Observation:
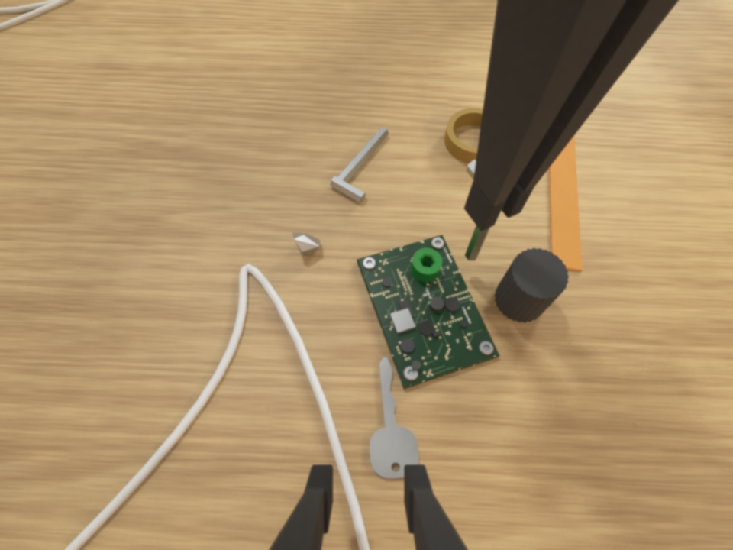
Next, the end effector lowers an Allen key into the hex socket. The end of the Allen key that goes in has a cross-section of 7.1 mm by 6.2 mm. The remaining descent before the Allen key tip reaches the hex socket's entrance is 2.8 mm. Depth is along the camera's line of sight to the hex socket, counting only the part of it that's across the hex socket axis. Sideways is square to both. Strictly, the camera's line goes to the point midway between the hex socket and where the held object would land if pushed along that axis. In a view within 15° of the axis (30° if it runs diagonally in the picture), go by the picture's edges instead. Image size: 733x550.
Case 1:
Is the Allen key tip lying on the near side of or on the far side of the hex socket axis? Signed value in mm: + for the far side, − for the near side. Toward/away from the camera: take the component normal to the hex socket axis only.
9
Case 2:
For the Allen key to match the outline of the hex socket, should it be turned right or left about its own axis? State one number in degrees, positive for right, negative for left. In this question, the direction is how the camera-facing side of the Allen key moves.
-10
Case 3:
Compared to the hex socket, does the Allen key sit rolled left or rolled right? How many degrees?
10 deg right
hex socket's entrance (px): (427, 260)
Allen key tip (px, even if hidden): (471, 256)
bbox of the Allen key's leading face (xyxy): [465, 251, 476, 260]
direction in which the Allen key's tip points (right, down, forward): [-0.01, 0.47, 0.88]
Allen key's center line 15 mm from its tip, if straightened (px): (477, 241)
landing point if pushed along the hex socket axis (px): (469, 258)
